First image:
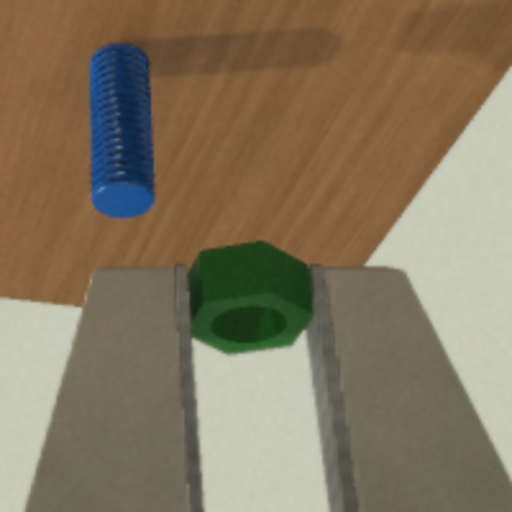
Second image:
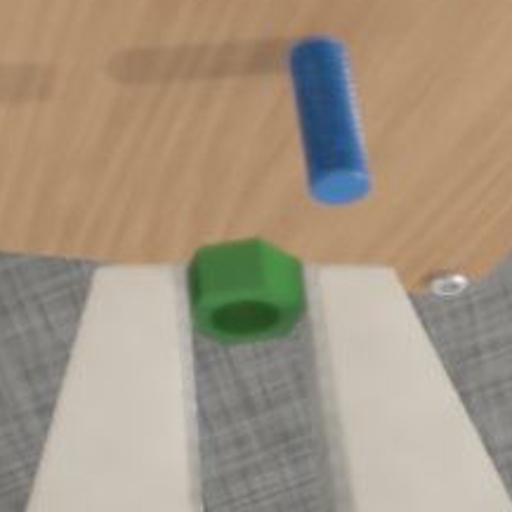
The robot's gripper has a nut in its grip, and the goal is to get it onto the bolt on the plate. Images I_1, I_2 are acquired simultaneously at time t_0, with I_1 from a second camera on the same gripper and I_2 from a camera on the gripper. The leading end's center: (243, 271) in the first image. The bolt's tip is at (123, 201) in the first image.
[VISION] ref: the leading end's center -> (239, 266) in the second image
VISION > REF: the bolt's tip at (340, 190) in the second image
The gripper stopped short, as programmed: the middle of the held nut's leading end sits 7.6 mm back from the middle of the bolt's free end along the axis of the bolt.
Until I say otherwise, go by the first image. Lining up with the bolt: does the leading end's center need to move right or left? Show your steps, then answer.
Leading end at (243, 271), bolt at (123, 201)
Gap along the axis ≈ 7.6 mm
Pushed straight on, it lands at (236, 197)
Its miss has a component of 112.9 px right
Scale that way ≈ 11.1 px/mm
Offset = 112.9 / 11.1 = 10.2 mm
=> Left
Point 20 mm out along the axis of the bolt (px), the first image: (129, 410)
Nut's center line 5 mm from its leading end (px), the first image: (248, 324)
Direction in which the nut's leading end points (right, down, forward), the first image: [0.00, -0.75, 0.66]
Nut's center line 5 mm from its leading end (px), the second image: (245, 316)
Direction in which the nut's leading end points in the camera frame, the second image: [0.00, -0.75, 0.66]
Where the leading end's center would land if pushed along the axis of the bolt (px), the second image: (232, 195)
